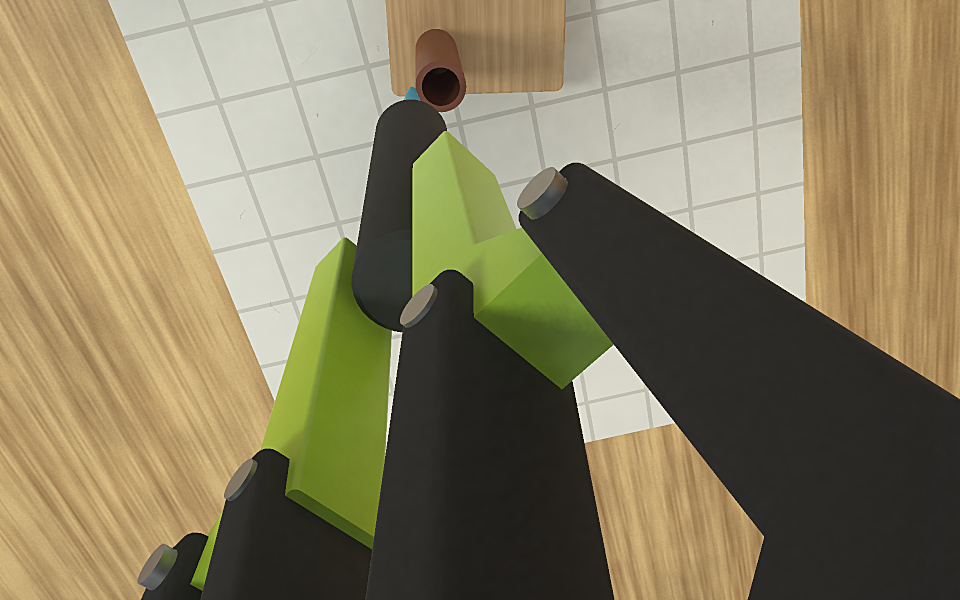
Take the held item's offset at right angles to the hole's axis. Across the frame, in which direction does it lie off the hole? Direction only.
left
